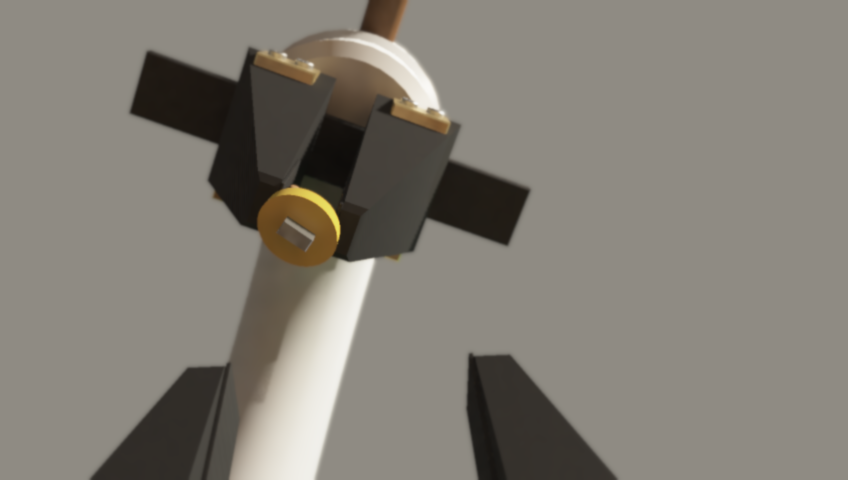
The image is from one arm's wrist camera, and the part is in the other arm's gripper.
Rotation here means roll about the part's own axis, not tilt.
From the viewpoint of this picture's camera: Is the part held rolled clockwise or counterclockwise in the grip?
clockwise
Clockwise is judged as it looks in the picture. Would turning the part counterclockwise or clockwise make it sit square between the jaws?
counterclockwise
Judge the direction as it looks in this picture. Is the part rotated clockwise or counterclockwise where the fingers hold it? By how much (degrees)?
clockwise, 15 deg
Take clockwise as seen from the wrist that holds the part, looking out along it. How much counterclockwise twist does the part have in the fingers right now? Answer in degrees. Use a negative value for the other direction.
15
